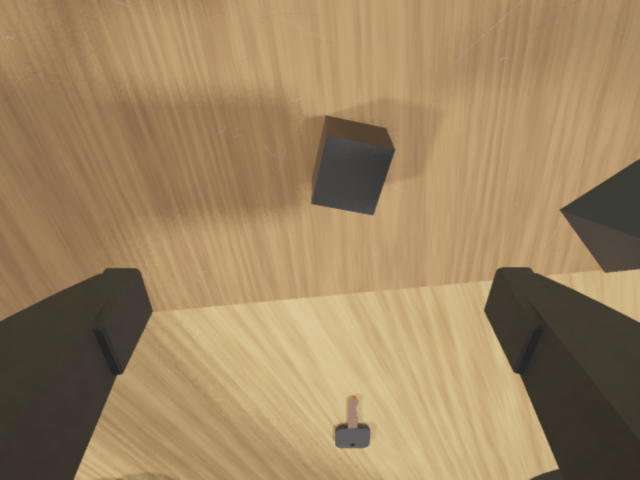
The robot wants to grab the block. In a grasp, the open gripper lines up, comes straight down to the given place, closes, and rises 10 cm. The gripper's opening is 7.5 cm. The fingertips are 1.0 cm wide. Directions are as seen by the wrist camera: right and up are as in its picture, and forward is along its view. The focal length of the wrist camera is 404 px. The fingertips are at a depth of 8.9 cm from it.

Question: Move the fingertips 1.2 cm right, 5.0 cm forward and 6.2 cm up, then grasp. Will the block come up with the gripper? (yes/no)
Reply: no

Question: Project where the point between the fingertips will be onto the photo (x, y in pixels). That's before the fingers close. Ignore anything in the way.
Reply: [352, 93]

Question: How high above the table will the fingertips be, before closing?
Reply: 1.3 cm
